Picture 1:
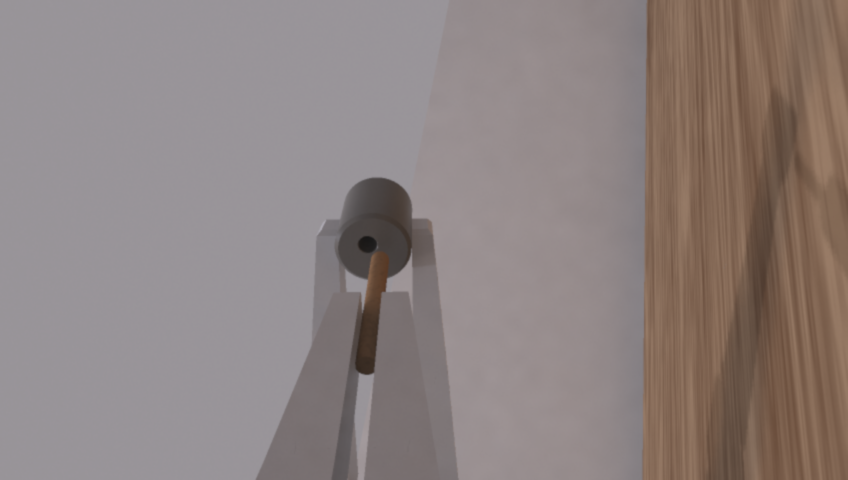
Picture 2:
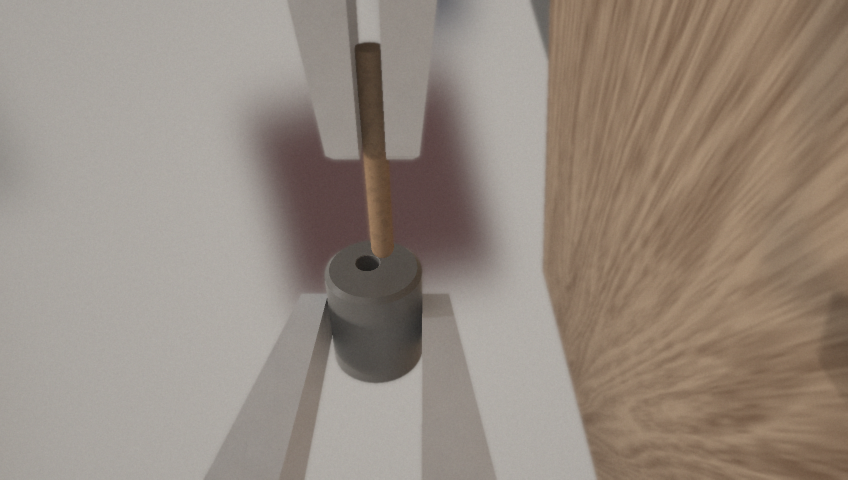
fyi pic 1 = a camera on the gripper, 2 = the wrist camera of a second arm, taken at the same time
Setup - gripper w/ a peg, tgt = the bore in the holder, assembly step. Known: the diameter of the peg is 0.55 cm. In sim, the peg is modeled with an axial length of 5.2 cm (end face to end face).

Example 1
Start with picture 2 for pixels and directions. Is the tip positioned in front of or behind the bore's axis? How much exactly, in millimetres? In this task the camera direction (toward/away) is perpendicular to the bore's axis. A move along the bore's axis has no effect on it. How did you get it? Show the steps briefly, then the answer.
Picture 2: tip at (383, 255), bore at (367, 262)
Picture 1: tip at (380, 255), bore at (367, 244)
Let g be the gap along the axis, d the offset away from picture 2's camera, and s the offset to the right in picture 2
s ≈ 3.9 mm
In picture 2 it looks 1.5 mm out along the axis: 0.76 g + 0.65 d - 0.01 s = 1.5
In picture 1 it looks 2.8 mm out along the axis: 0.49 g - 0.84 d - 0.24 s = 2.8
Solving: g = 3.9 mm, d = -2.2 mm
Answer: 2.2 mm in front
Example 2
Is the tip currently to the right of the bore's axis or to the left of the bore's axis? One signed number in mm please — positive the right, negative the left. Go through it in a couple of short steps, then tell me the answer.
Tip at (383, 255), bore at (367, 262)
Gap along the axis ≈ 3.9 mm
Pushed straight in, it lands at (383, 267)
Its miss has a component of 15.8 px to the right
Scale that way ≈ 4.01 px/mm
Offset = 15.8 / 4.01 = 3.9 mm
Answer: +3.9
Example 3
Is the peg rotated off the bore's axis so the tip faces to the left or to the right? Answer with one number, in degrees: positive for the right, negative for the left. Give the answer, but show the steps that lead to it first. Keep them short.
Tip at (383, 255)
50 mm back along its center line: (369, 58)
If it were straight, that would be at (372, 58)
The difference has a component of 3.6 px to the left
At about 5.13 px/mm, that's 3.6 / 5.13 = 0.7 mm
Its back end leans asin(0.7 / 50) = 1° that way, so its tip points to the right
Answer: +1
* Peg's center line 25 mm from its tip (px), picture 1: (374, 301)
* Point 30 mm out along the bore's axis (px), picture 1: (360, 297)
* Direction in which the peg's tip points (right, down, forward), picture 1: [0.00, -0.47, 0.88]
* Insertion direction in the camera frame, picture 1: [-0.01, -0.47, 0.88]
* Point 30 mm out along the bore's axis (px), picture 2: (360, 159)
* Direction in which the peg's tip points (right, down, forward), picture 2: [0.01, 0.78, 0.62]
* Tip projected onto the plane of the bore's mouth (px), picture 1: (381, 249)
